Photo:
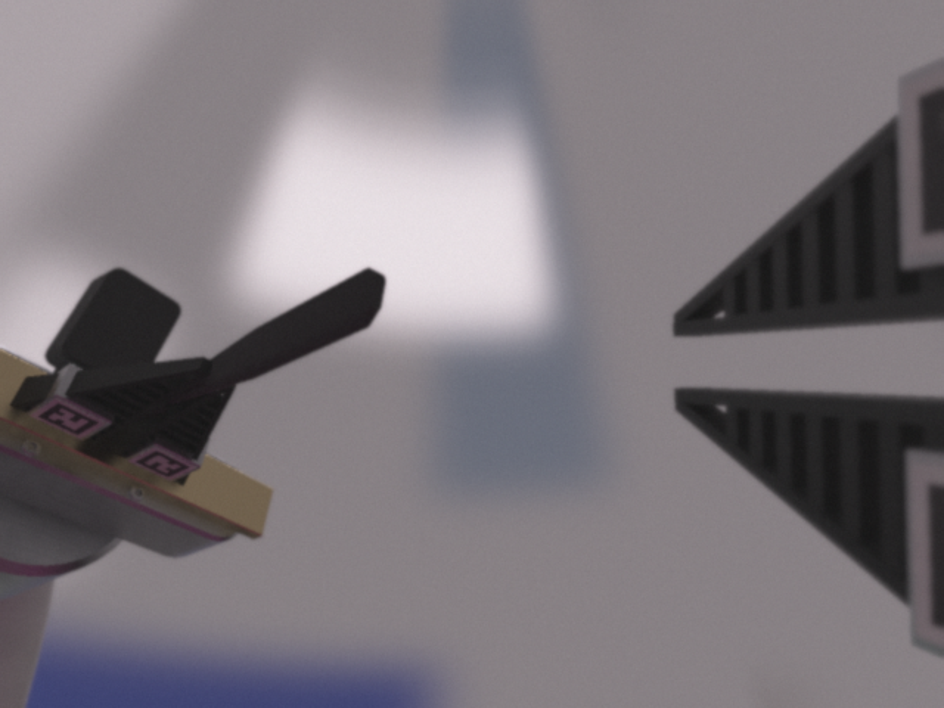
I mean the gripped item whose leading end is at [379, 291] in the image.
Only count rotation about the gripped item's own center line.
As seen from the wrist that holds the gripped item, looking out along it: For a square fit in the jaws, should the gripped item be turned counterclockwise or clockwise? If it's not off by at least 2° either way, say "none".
Counterclockwise
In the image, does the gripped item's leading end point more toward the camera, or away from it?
Toward
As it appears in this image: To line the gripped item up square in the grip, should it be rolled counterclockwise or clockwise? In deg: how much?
Clockwise, 7.4°
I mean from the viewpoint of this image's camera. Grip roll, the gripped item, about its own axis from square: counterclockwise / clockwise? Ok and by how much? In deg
Counterclockwise, 7.4°
